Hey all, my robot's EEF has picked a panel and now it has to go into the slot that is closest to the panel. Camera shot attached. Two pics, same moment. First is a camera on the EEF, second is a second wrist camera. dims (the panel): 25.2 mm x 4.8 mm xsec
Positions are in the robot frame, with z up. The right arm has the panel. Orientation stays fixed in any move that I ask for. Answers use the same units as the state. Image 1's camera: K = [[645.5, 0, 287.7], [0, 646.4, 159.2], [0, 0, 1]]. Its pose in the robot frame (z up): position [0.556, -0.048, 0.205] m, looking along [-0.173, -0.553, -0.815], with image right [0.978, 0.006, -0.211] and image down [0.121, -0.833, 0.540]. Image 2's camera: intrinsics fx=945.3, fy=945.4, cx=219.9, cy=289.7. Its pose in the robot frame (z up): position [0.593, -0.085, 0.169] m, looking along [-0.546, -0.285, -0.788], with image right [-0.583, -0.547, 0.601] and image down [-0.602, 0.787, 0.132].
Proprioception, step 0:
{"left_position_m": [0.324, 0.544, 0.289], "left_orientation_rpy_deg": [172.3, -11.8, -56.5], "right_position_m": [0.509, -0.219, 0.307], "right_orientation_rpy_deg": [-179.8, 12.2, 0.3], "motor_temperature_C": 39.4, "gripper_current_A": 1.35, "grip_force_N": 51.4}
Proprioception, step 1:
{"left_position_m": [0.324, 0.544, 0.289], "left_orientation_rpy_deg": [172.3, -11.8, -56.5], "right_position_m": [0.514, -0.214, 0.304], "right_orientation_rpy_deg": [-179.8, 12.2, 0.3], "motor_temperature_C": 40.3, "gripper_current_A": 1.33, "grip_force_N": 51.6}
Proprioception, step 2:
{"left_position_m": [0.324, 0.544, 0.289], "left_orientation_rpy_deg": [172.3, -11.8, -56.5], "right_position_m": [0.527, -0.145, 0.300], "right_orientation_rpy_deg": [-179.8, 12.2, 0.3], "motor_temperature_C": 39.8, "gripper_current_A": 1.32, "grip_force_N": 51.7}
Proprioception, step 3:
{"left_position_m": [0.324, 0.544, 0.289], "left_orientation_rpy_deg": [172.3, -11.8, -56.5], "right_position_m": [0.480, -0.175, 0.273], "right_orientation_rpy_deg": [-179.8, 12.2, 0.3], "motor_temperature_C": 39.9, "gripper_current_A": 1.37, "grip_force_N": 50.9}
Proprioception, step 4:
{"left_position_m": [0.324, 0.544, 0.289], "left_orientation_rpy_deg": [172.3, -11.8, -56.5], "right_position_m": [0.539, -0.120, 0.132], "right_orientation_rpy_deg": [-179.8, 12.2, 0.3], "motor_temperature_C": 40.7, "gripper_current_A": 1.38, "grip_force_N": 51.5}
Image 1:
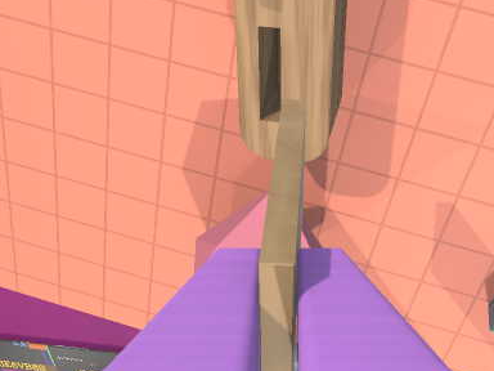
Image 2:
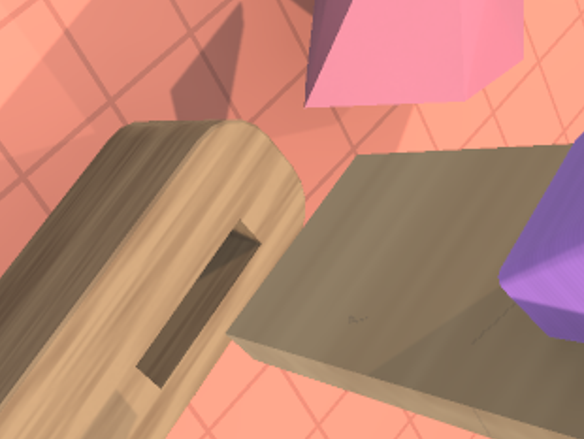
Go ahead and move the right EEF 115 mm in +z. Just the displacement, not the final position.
[0.000, 0.000, 0.115]

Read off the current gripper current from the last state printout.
1.38 A

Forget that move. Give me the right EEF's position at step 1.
[0.514, -0.214, 0.304]
